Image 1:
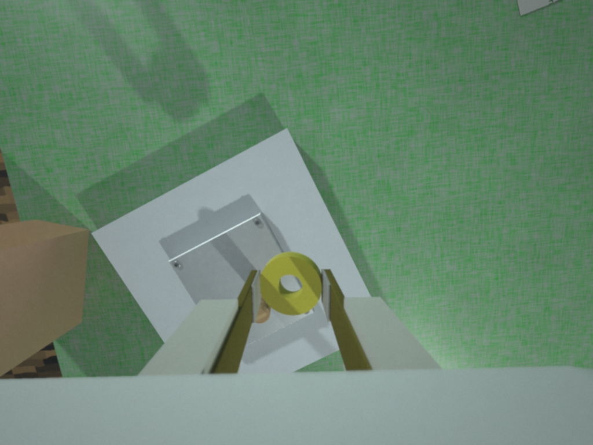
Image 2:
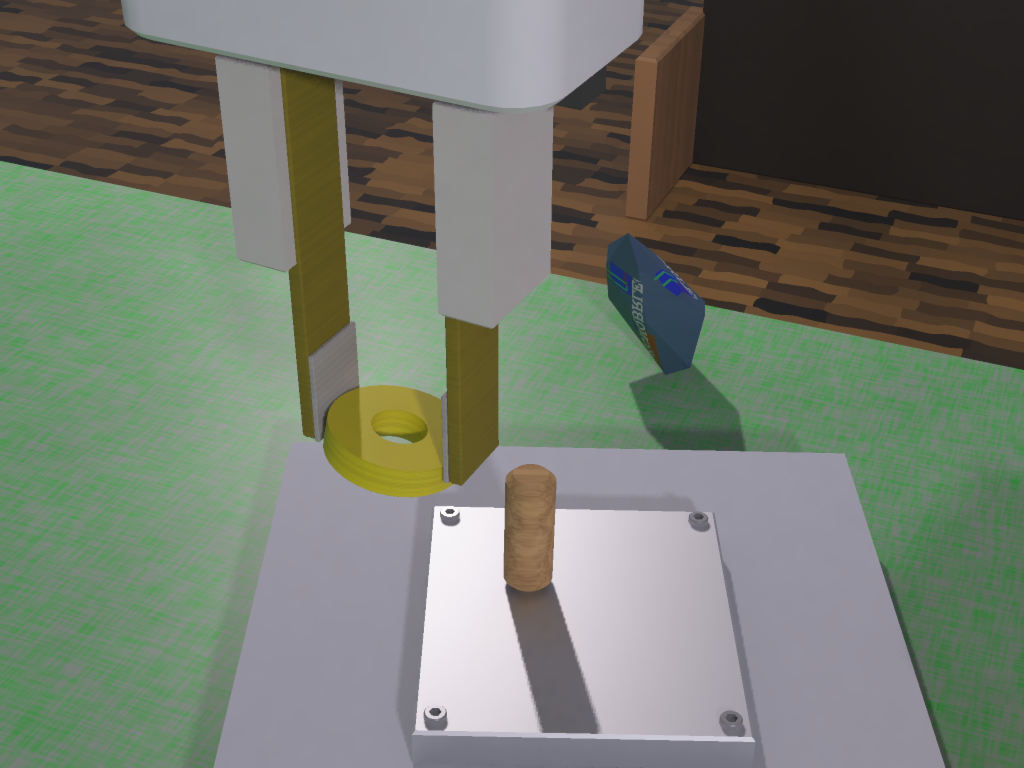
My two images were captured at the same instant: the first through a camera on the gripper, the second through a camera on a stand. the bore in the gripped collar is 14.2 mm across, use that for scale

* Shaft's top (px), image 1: (259, 315)
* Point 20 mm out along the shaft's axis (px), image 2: (533, 410)
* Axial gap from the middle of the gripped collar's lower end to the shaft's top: 18.4 mm
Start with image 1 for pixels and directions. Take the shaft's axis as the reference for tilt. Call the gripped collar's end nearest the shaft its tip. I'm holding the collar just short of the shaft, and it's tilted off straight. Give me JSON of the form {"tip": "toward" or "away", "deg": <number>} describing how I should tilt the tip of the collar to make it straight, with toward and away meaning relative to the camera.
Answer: {"tip": "away", "deg": 5}
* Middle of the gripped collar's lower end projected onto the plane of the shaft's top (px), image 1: (292, 269)
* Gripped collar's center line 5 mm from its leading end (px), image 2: (397, 437)
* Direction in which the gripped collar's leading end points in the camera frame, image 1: [0.15, -0.21, 0.97]
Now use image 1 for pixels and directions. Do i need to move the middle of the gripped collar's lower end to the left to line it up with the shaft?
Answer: Yes
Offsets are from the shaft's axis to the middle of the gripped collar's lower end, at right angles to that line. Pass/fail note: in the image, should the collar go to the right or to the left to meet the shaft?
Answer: To the left
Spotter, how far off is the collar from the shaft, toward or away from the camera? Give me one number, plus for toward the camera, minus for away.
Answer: +35.2 mm
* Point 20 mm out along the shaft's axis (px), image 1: (255, 333)
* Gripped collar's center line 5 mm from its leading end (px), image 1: (290, 284)
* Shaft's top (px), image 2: (531, 474)
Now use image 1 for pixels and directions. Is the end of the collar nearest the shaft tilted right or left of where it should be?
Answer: right
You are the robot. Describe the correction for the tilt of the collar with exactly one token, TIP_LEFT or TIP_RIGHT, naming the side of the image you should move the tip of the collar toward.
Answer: TIP_LEFT
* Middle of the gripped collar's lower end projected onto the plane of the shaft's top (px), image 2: (395, 513)
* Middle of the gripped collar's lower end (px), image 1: (292, 280)
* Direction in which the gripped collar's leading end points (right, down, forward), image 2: [-0.20, 0.82, 0.54]
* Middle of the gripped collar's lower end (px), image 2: (394, 453)
